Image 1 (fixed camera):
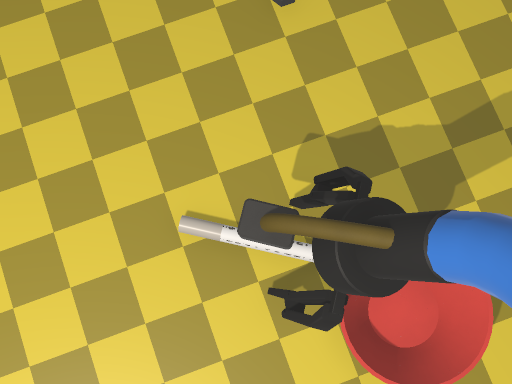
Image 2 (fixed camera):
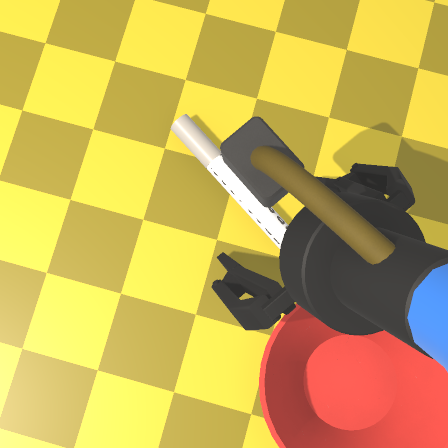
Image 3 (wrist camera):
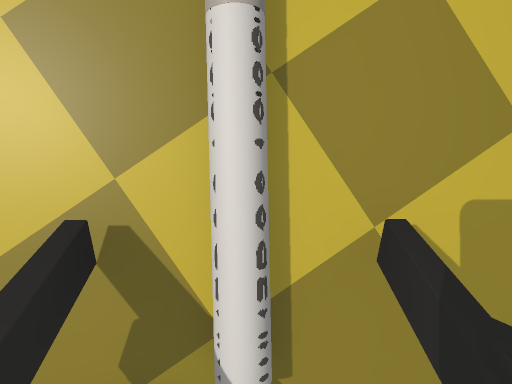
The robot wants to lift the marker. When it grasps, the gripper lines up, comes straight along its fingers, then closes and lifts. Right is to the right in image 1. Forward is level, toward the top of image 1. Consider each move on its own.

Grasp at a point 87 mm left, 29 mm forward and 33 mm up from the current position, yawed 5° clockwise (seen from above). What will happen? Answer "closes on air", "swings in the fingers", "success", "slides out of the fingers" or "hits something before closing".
closes on air

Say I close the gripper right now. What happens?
It's held firmly, and lifts cleanly.

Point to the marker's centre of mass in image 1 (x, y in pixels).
[252, 239]

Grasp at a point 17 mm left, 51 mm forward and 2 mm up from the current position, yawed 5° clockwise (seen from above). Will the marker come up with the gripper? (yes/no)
no

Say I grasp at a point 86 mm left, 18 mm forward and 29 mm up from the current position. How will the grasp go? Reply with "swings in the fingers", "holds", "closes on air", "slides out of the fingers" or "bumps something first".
closes on air

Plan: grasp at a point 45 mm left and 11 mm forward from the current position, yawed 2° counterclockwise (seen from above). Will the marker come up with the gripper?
Yes

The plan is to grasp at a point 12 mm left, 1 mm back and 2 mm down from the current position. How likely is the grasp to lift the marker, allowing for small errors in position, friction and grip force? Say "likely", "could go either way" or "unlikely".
likely

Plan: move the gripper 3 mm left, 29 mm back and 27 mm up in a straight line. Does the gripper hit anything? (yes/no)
no

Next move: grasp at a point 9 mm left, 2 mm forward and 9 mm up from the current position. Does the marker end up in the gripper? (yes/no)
no

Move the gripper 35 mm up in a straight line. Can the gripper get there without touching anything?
Yes.
